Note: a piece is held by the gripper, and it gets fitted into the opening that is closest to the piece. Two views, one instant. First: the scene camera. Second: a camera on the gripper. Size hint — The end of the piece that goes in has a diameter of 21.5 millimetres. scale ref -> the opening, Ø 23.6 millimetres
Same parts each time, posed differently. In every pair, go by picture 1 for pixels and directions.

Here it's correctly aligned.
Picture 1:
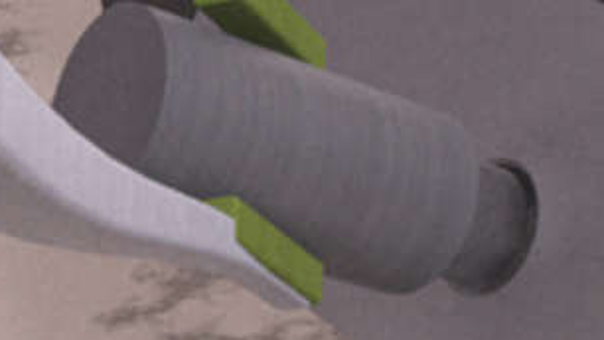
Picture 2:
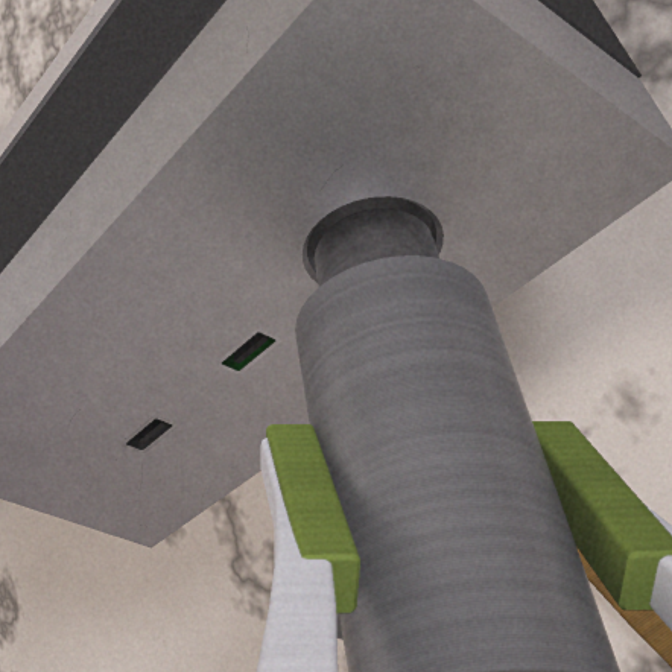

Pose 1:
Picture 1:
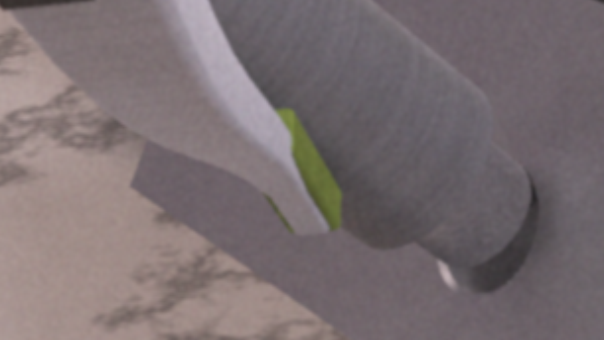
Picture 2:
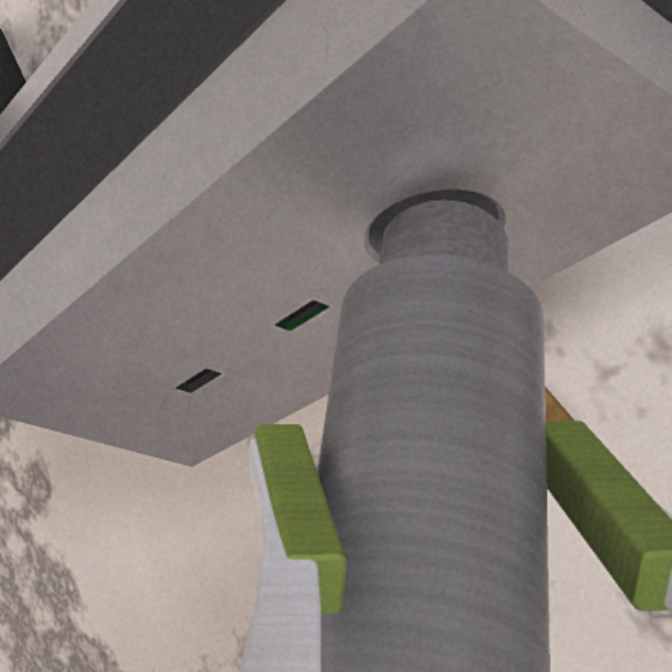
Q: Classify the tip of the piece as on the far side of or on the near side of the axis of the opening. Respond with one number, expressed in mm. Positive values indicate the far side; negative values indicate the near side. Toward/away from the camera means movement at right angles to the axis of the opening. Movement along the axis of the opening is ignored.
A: -3.6
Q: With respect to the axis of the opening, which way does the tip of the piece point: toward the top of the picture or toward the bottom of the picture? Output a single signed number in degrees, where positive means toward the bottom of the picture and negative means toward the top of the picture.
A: +15.1
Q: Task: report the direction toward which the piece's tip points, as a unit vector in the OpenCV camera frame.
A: [0.71, 0.41, 0.57]

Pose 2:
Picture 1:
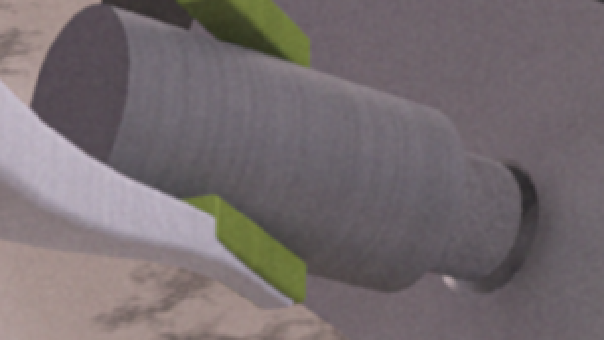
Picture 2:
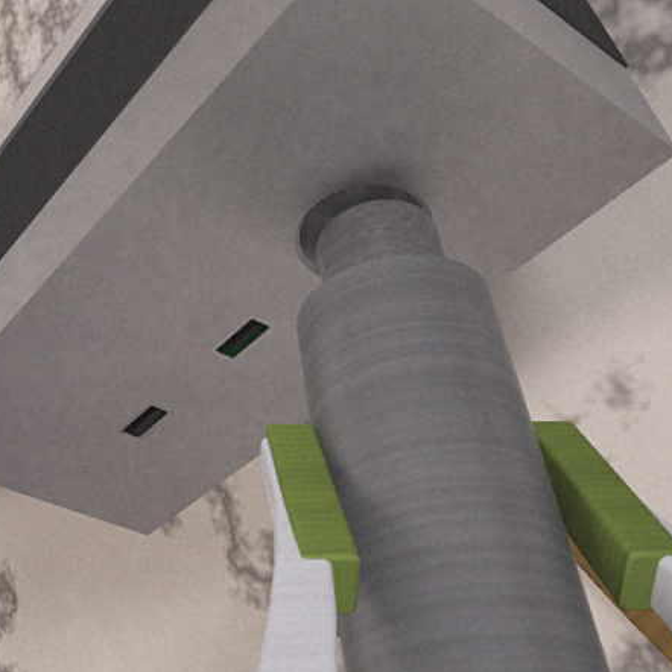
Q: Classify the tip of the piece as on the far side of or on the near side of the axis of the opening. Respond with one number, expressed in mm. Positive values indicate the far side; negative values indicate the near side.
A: -3.3
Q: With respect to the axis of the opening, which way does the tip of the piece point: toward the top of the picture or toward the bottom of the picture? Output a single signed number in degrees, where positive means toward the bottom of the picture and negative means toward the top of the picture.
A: -1.8
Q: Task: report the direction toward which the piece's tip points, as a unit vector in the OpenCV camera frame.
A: [0.84, 0.15, 0.53]

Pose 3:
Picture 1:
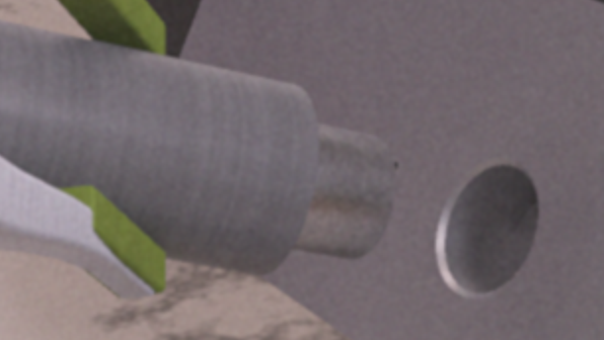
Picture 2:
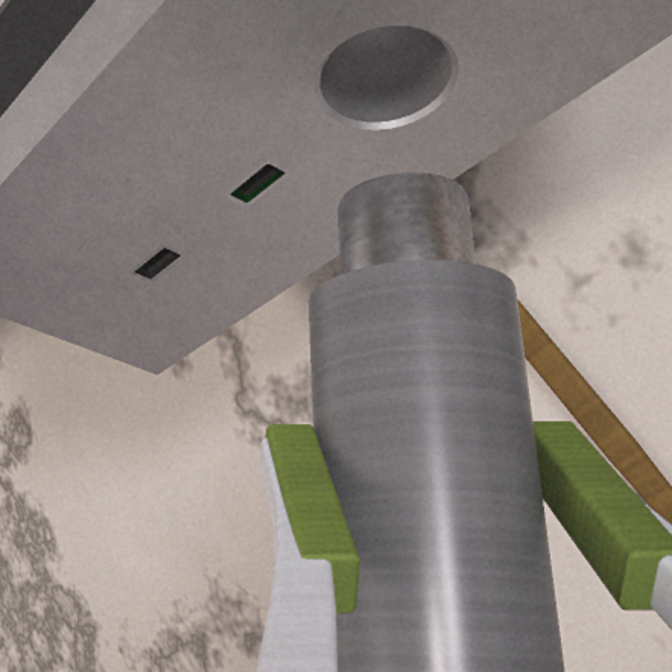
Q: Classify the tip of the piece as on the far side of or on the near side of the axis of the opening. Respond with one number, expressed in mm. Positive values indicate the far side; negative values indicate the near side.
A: +2.4
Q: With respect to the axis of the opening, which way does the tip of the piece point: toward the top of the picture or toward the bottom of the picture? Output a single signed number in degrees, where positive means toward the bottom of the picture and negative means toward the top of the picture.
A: -5.8
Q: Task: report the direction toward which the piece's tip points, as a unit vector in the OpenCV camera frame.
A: [0.91, 0.12, 0.40]

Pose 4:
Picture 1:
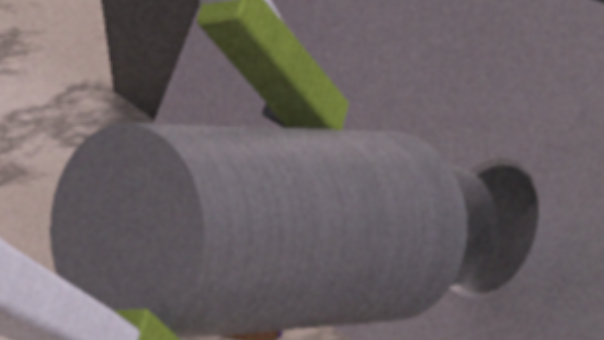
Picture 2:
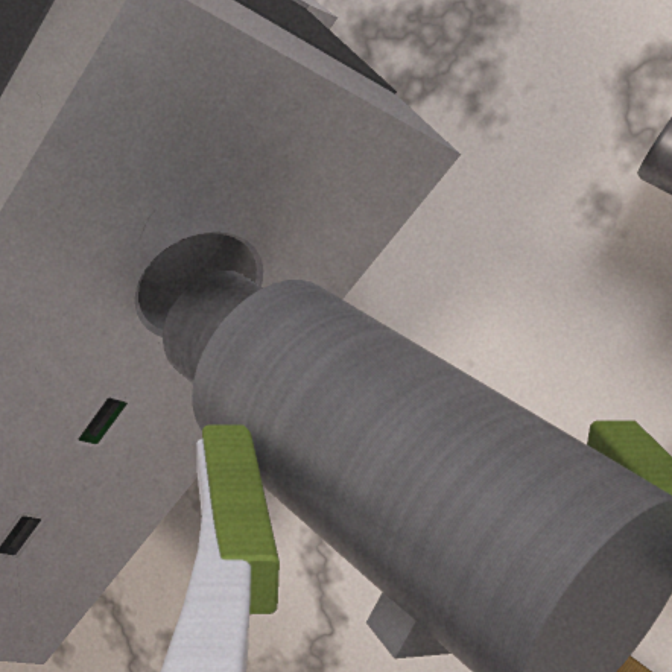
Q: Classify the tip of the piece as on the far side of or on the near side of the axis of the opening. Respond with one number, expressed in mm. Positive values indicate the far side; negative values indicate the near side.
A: +3.5
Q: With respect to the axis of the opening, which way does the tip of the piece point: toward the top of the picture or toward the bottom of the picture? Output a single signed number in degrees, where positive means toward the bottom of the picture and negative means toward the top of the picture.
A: -10.9
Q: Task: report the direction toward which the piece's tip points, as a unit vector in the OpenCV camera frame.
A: [0.68, -0.10, 0.73]
